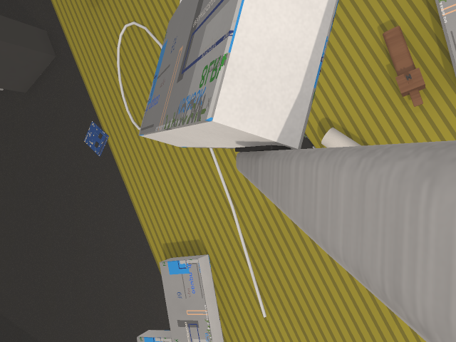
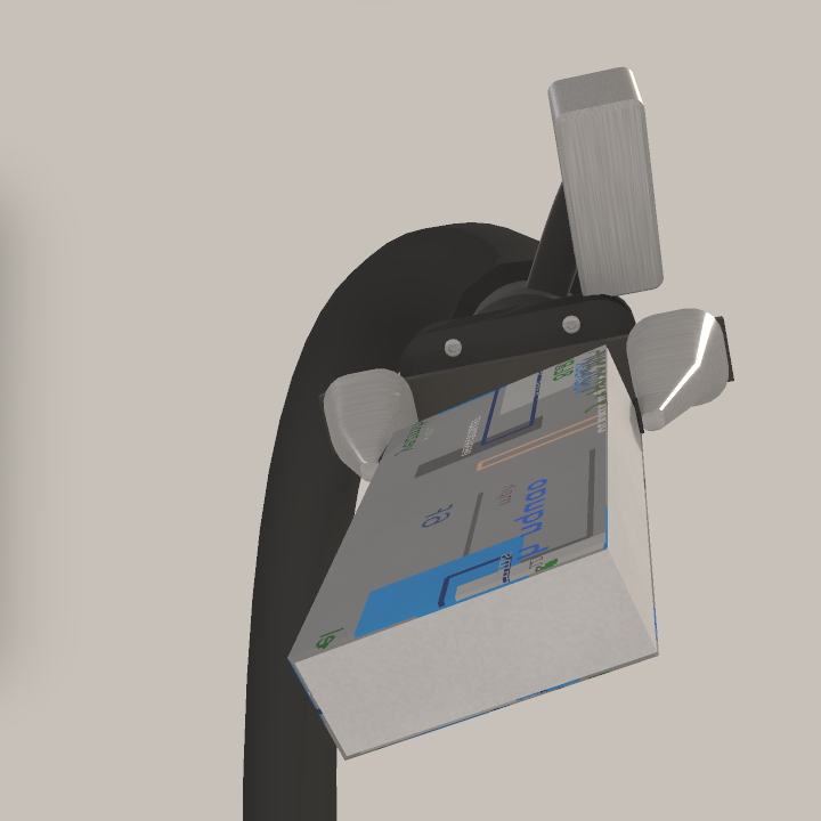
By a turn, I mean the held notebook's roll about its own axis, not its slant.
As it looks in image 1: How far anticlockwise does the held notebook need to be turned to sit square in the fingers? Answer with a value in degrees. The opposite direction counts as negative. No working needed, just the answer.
12.9

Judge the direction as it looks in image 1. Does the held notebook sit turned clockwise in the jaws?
yes

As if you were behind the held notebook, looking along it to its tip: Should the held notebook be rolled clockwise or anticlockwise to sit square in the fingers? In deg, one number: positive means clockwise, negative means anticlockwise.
-12.9
